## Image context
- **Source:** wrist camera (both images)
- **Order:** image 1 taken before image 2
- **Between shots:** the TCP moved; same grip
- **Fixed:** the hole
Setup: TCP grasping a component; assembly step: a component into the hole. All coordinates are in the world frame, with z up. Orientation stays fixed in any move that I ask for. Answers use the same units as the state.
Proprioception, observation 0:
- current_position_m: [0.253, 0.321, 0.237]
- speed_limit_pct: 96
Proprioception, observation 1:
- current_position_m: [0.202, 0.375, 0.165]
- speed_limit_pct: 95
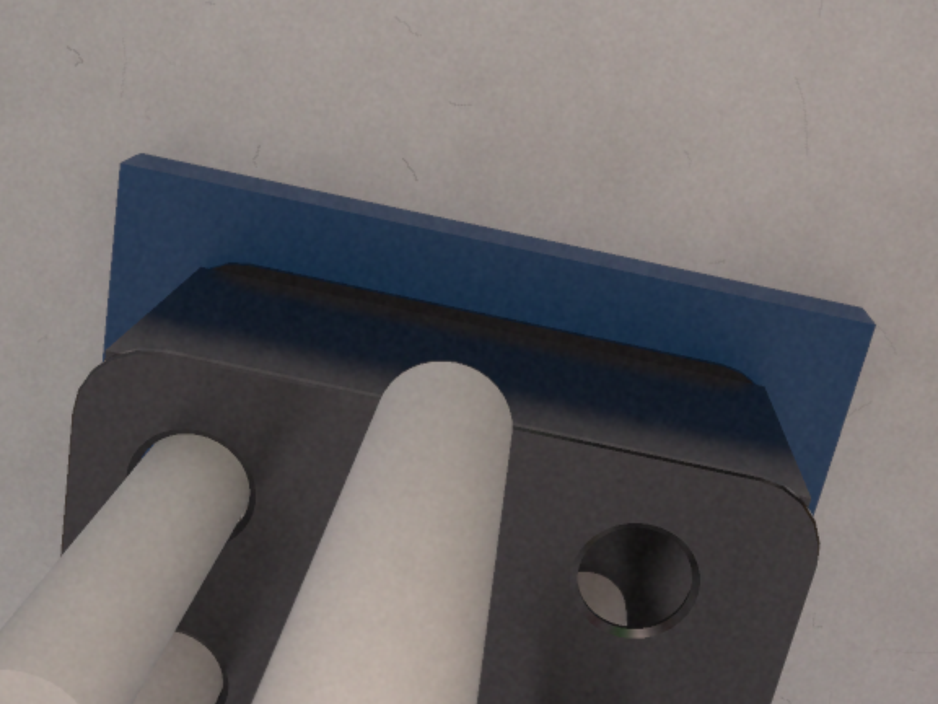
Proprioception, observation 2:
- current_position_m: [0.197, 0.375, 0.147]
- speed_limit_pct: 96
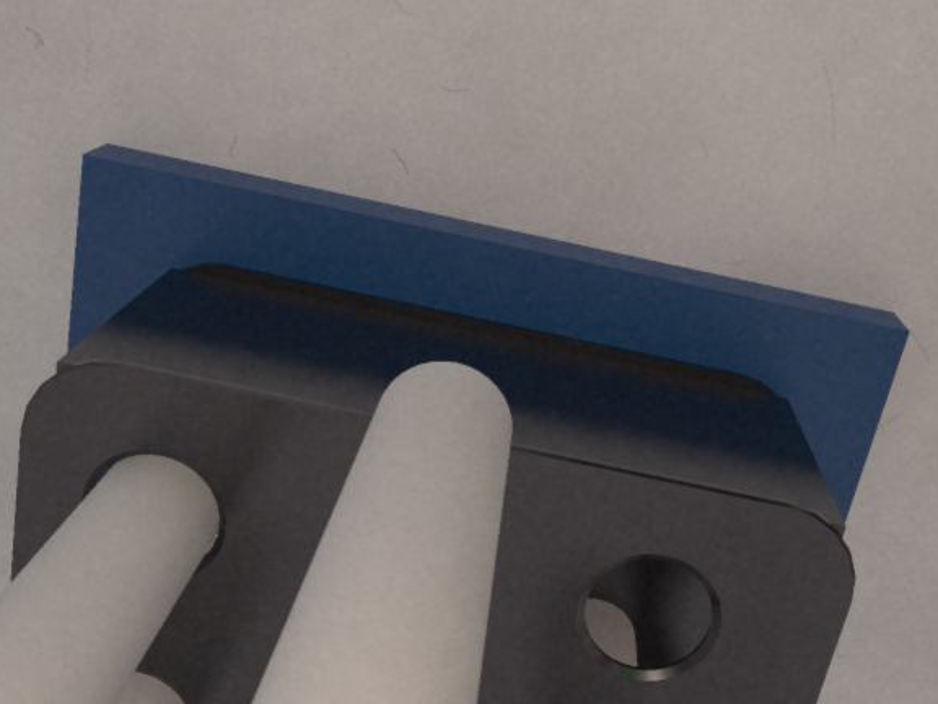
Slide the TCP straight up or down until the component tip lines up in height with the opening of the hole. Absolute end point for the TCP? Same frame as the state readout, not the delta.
[0.197, 0.375, 0.141]

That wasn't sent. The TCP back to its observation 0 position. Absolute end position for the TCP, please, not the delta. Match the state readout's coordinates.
[0.253, 0.321, 0.237]

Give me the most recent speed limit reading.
96%
